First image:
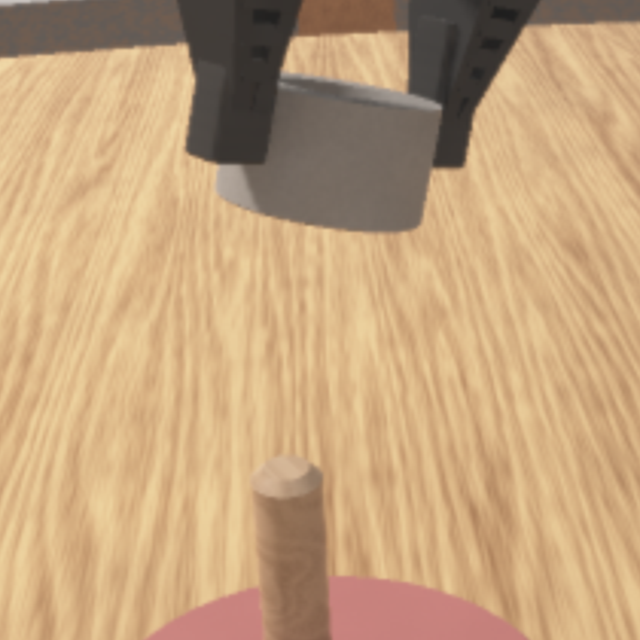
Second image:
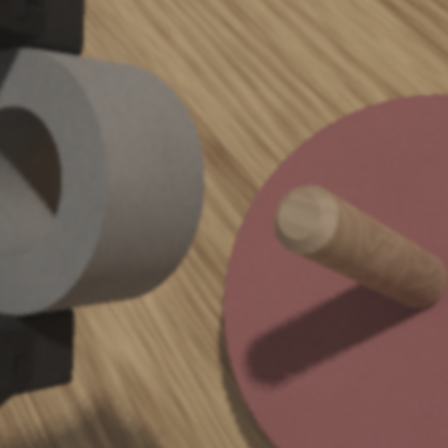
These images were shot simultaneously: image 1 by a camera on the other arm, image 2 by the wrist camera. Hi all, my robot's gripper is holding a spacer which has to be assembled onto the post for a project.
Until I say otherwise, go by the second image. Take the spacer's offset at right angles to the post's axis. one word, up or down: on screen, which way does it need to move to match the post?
up

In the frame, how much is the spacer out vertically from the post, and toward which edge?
7.7 mm, toward the bottom edge

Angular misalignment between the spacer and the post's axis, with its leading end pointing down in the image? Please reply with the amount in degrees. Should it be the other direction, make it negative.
-15

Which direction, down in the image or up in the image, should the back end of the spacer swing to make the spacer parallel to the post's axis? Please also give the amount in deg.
Up, 15°

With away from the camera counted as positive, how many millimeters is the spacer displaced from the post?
0.8 mm

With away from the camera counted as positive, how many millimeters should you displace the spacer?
-0.8 mm
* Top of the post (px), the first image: (285, 467)
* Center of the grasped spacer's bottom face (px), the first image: (318, 206)
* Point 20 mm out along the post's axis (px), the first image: (277, 357)
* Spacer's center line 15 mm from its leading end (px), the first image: (334, 107)
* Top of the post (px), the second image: (299, 216)
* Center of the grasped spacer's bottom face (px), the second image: (110, 182)
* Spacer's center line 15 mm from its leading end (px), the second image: (26, 181)
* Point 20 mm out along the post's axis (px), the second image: (236, 182)
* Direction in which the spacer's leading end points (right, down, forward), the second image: [0.69, 0.02, 0.73]
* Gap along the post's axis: 43.9 mm
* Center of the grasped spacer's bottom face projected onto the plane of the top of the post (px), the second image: (275, 255)
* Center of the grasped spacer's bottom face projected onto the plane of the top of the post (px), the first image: (331, 458)

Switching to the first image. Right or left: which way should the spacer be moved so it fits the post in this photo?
left

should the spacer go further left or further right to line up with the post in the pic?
further left
